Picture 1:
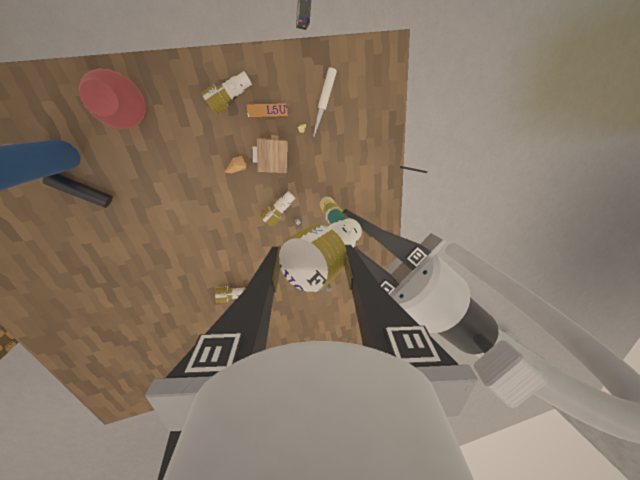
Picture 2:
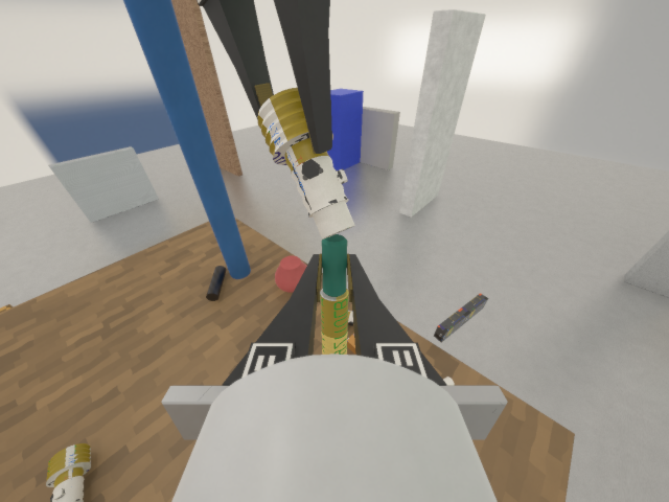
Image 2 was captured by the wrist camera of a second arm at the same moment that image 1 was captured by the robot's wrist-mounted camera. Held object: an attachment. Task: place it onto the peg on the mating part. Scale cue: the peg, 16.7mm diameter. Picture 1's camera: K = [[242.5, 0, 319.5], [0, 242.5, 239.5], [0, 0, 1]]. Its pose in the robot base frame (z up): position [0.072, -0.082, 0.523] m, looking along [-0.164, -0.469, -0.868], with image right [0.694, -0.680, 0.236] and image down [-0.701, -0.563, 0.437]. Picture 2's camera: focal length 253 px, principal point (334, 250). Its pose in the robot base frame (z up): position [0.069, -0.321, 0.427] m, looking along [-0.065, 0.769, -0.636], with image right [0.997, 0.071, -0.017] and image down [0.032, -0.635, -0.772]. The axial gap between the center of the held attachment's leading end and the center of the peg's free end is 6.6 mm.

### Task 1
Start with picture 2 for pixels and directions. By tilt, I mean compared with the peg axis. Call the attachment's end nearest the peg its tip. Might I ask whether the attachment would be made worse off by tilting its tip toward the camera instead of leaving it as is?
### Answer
Yes

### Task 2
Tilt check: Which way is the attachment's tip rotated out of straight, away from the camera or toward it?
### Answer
The tip is rotated 24° toward the camera.

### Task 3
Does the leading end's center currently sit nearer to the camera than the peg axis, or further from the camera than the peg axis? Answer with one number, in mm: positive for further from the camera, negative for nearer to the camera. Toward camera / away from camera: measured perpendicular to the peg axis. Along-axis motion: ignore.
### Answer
-7.3

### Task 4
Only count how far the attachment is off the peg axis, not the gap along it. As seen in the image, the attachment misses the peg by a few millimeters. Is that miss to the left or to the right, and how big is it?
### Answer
To the right, 2.6 mm

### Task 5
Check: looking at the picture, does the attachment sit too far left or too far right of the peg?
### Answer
Too far right

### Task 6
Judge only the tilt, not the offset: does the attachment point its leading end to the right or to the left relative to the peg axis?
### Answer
Right

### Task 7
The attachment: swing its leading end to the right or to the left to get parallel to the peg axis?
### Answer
Left
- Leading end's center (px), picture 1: (350, 230)
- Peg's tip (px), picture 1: (341, 225)
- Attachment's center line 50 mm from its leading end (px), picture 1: (324, 249)
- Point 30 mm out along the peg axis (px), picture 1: (346, 234)
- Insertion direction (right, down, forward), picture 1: [-0.07, -0.29, 0.95]
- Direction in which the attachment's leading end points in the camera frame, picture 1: [0.48, -0.31, 0.82]
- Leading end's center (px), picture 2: (338, 232)
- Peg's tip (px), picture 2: (334, 237)
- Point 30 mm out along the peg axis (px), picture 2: (334, 190)
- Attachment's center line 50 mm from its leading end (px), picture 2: (306, 155)
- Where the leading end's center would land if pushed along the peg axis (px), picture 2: (338, 242)
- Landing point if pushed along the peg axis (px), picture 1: (348, 228)

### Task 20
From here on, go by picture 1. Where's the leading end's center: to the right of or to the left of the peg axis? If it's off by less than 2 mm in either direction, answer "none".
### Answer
Right

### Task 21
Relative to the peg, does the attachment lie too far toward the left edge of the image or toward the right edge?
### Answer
It lies too far toward the right edge.
